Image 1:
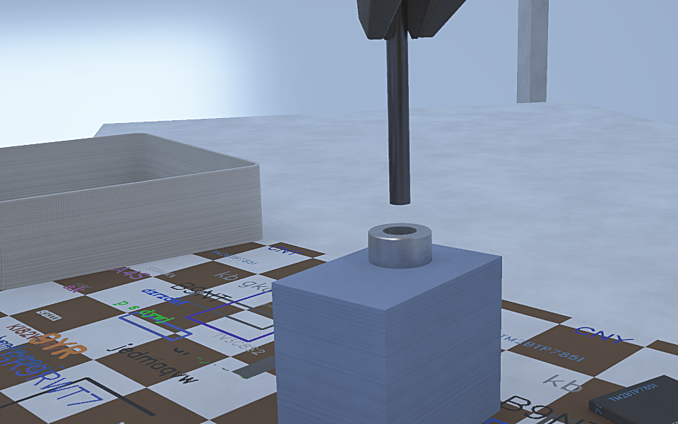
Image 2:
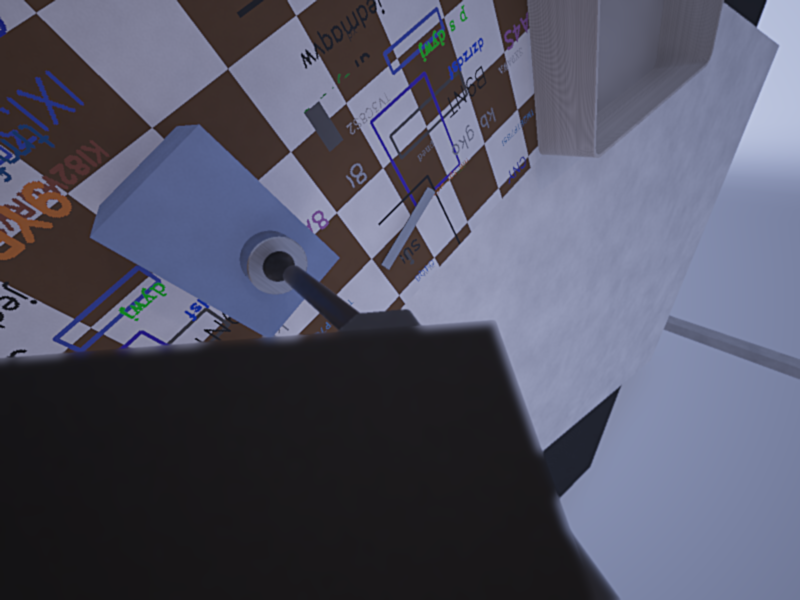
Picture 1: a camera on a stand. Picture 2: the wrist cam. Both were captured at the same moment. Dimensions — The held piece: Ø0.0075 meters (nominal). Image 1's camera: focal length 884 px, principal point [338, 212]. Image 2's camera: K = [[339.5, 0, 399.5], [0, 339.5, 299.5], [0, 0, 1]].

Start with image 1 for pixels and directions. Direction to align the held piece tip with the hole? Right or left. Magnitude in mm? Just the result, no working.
left, 0.2 mm
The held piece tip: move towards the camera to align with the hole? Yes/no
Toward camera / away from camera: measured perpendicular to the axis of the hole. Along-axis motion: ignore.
yes
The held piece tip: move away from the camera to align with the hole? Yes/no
no
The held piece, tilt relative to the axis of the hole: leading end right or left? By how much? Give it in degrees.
0°
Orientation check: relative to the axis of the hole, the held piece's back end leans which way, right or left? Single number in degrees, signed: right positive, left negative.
0
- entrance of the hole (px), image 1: [399, 230]
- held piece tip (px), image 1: [400, 202]
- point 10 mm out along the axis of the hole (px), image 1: [399, 203]
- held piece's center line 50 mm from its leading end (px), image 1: [397, 60]
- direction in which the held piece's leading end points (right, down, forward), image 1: [0.03, 0.97, 0.23]
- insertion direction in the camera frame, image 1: [0.03, 0.97, 0.23]
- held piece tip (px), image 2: [293, 275]
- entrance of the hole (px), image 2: [279, 266]
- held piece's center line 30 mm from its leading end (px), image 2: [330, 305]
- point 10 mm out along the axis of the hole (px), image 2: [288, 274]
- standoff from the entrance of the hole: 9.6 mm
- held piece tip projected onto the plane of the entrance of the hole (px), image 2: [284, 267]
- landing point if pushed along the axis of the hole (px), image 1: [400, 229]
